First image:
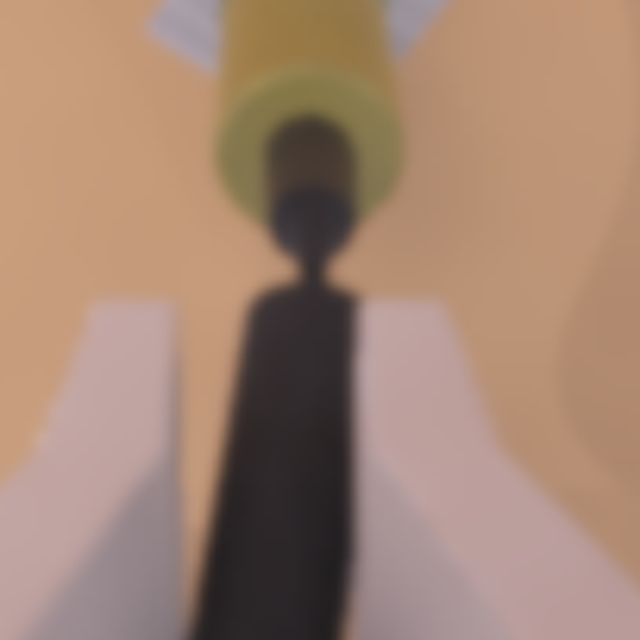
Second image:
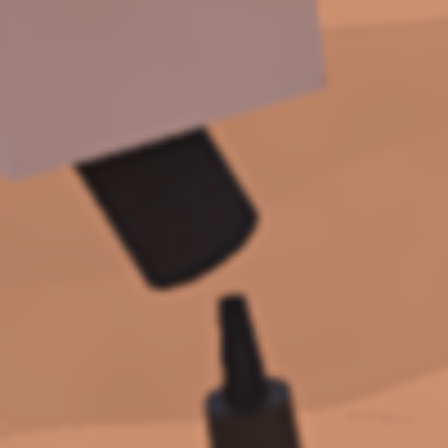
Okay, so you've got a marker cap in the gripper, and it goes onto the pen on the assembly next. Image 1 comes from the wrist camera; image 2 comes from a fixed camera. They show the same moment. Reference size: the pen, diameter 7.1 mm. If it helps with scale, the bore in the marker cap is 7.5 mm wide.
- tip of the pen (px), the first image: [313, 275]
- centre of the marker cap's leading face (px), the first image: [313, 323]
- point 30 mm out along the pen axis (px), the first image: [323, 534]
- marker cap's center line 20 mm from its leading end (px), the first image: [276, 575]
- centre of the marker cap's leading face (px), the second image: [204, 251]
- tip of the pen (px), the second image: [231, 299]
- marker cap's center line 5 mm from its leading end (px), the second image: [169, 194]
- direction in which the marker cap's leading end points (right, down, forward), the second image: [0.48, 0.85, 0.20]
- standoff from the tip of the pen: 4.1 mm
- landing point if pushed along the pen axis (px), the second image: [213, 304]
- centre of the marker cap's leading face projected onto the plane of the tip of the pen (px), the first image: [312, 293]
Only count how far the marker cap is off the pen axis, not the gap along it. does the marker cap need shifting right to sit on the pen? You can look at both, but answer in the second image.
yes
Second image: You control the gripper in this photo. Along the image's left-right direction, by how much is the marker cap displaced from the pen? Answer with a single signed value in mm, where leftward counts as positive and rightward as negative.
+1.3 mm
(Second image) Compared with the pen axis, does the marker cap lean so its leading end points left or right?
right
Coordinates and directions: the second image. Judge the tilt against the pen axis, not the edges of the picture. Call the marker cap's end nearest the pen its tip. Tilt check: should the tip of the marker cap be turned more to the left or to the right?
left
